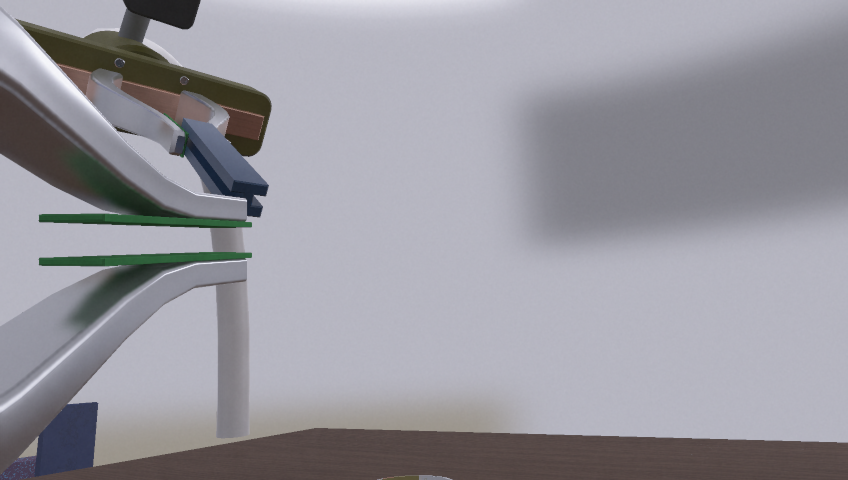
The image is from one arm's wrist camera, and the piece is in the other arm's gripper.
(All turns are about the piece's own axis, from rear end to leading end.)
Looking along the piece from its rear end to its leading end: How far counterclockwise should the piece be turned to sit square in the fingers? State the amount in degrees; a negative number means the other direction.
1.5
